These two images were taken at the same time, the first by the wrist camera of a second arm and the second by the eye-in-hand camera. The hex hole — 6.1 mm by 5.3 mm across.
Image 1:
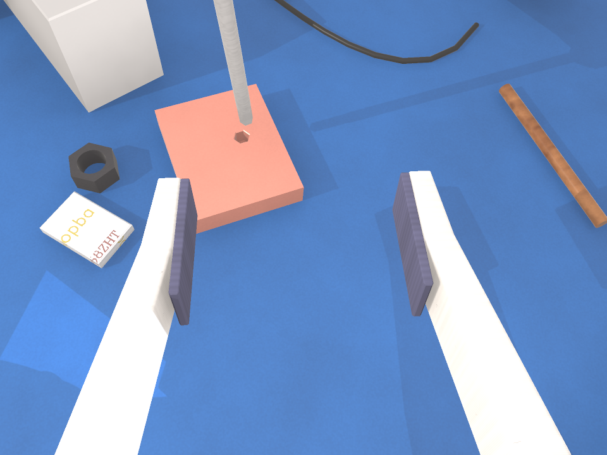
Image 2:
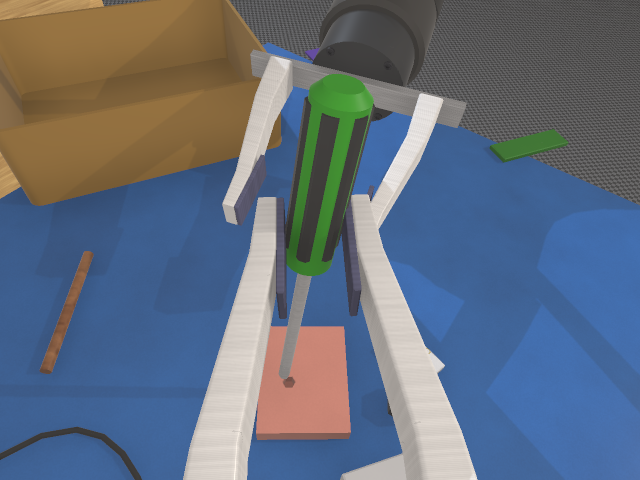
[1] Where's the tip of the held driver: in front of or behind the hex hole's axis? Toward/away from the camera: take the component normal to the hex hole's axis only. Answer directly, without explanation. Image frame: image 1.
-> behind

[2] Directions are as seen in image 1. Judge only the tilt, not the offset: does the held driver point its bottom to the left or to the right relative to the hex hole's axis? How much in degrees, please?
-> right, 4°

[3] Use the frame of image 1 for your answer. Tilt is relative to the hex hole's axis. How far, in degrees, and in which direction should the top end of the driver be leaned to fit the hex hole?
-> 4° to the right

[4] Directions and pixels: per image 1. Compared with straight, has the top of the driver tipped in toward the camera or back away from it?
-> It has tipped 8 degrees in toward the camera.

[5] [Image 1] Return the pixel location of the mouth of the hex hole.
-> [241, 136]

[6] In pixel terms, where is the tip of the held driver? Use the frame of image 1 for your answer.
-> [246, 120]

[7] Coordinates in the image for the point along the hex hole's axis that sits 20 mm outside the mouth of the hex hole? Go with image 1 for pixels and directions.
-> [239, 102]

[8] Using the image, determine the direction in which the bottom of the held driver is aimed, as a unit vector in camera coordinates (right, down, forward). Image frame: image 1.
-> [0.01, 0.35, 0.94]

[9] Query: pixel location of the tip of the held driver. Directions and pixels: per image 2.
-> [283, 374]

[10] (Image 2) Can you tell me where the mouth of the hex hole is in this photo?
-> [288, 381]

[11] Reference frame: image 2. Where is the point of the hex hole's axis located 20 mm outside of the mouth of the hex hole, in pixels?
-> [289, 364]

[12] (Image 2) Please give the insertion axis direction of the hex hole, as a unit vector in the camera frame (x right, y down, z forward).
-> [-0.06, 0.63, 0.77]

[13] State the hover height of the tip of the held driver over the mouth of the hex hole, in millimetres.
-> 9 mm

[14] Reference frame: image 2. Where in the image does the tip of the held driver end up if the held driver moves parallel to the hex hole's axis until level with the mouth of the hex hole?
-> [283, 382]

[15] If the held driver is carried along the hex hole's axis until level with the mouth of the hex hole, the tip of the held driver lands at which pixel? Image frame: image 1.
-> [247, 134]

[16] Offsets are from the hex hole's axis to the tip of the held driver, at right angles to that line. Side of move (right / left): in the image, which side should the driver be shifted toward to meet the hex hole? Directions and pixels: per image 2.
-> Right

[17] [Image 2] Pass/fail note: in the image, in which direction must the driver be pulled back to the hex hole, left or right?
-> Right

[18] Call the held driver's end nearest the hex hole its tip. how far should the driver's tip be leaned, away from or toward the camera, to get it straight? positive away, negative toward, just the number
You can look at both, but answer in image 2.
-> +6°
